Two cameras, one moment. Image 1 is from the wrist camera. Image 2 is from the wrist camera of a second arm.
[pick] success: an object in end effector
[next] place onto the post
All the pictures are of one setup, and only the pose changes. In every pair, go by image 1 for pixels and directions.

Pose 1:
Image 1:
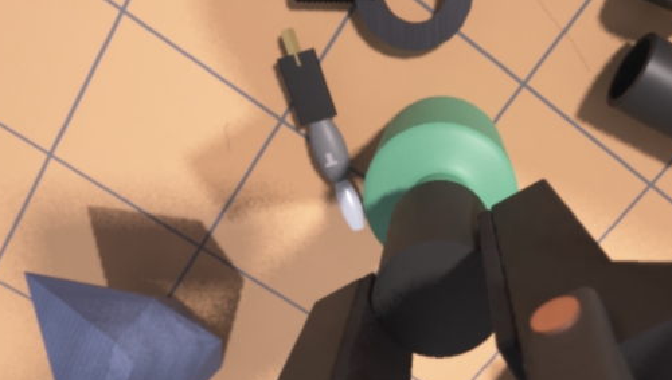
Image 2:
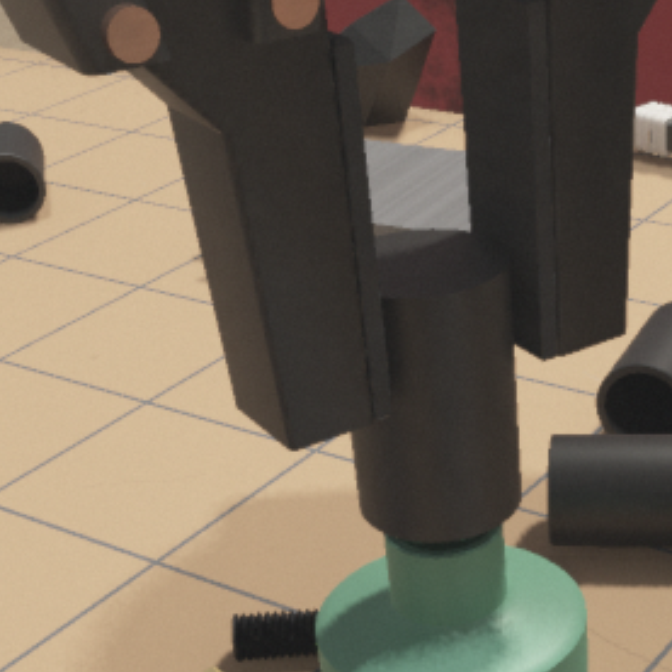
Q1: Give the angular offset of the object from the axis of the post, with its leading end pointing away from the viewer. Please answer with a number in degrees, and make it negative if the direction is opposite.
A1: 0
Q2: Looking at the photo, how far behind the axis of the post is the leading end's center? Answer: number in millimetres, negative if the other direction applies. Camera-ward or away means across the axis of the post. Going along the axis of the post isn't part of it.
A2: 0.0
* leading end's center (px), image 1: (440, 228)
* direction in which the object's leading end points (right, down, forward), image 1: [0.00, -0.39, 0.92]

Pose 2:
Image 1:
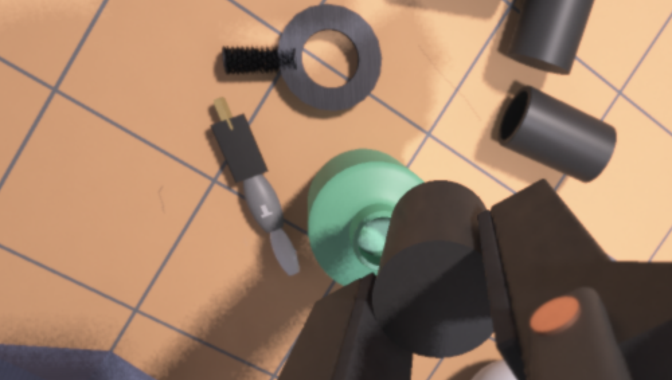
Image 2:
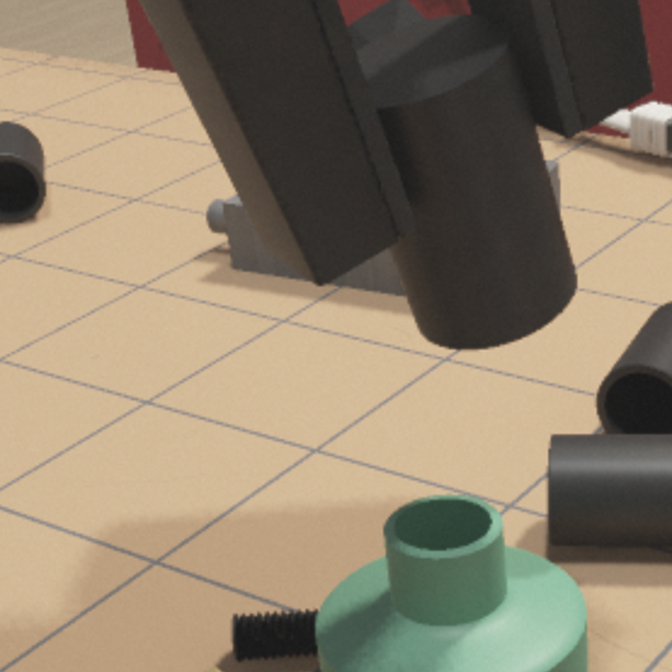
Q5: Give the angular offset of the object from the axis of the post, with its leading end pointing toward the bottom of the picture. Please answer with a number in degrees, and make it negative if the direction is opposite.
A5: -8
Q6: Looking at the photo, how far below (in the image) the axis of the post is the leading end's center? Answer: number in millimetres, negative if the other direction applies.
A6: -8.4
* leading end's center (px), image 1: (440, 228)
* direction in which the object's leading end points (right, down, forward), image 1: [0.00, -0.39, 0.92]

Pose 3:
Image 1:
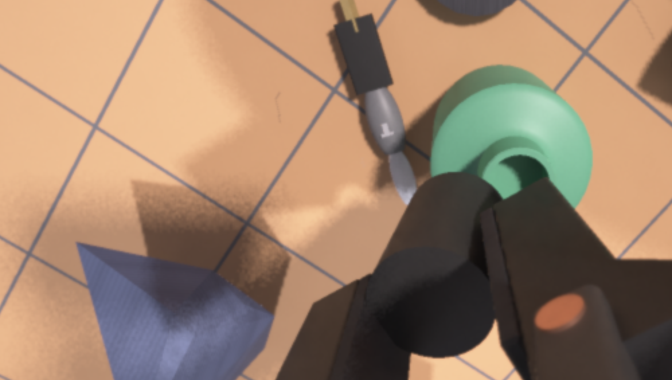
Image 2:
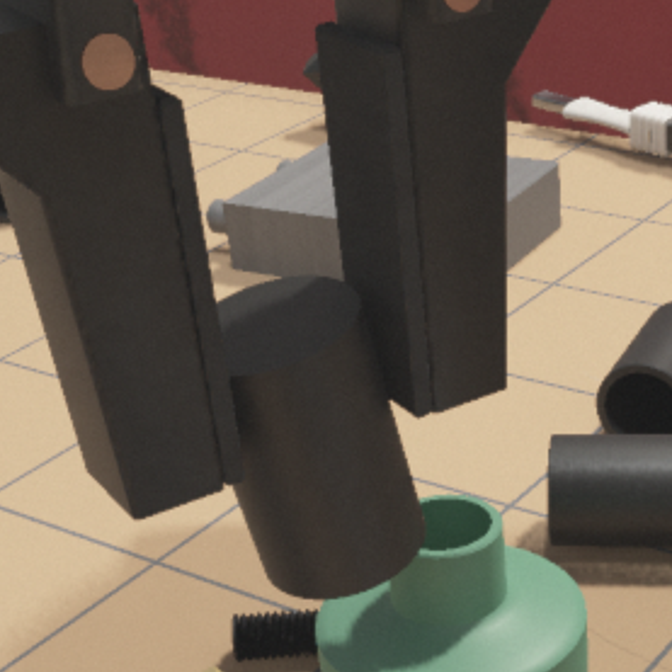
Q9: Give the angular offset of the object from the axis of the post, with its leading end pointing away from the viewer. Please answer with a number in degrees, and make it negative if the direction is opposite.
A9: -3
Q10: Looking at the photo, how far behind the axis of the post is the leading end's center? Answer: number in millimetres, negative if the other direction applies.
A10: 3.5
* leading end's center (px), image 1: (458, 219)
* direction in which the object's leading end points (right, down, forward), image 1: [0.15, -0.46, 0.88]

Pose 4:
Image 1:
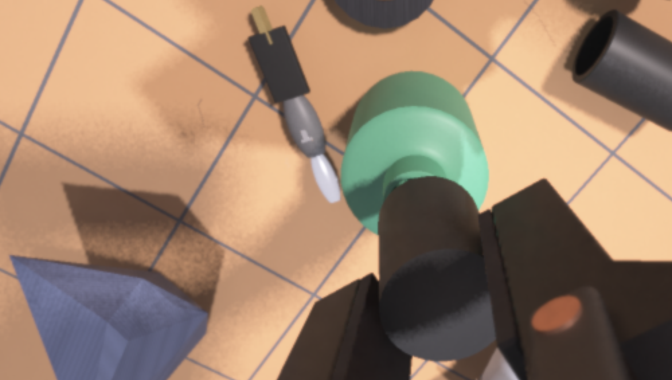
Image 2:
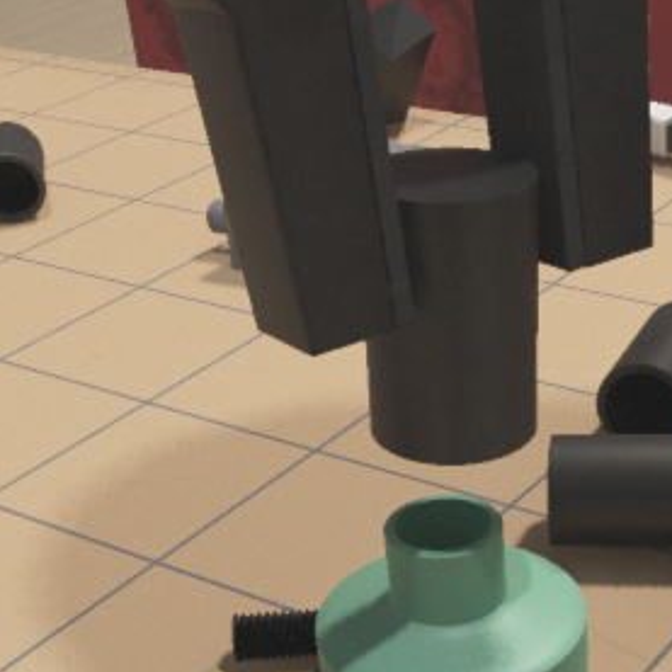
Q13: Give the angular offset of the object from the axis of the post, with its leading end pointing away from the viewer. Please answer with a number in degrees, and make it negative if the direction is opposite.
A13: 2
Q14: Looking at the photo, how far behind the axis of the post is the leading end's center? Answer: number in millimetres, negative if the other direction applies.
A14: -1.2
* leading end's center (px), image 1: (428, 223)
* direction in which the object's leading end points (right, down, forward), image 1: [-0.11, -0.45, 0.89]
